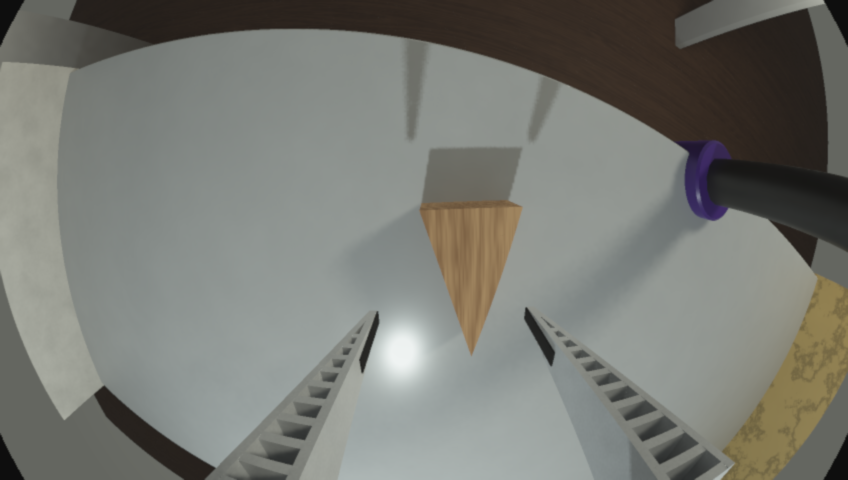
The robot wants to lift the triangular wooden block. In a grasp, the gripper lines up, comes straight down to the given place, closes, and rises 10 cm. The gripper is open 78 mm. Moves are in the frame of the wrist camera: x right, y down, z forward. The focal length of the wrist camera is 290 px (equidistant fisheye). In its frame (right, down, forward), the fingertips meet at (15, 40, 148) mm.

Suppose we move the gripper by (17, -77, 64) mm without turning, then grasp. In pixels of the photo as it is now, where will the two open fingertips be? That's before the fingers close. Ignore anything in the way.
(414, 191) and (517, 190)

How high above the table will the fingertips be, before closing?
18 mm

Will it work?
No

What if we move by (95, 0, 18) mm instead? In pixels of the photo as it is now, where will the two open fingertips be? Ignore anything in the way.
(539, 305) and (635, 295)

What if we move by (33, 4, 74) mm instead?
(435, 297) and (531, 294)
